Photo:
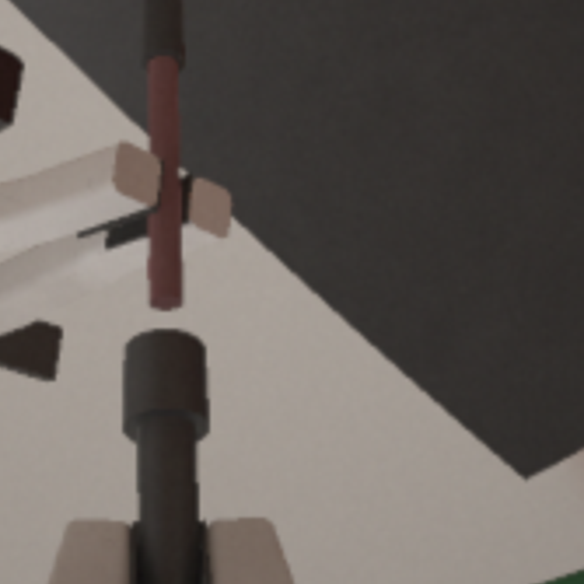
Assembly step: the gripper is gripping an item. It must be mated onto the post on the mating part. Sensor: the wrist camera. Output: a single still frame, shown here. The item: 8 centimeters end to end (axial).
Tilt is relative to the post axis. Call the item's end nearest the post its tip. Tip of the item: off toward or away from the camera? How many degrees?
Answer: Away, 11°
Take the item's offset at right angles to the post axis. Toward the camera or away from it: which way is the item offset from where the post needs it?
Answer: Away
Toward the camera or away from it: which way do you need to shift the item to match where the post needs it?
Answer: Toward
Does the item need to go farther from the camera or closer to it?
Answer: Closer to the camera, by 4 mm.
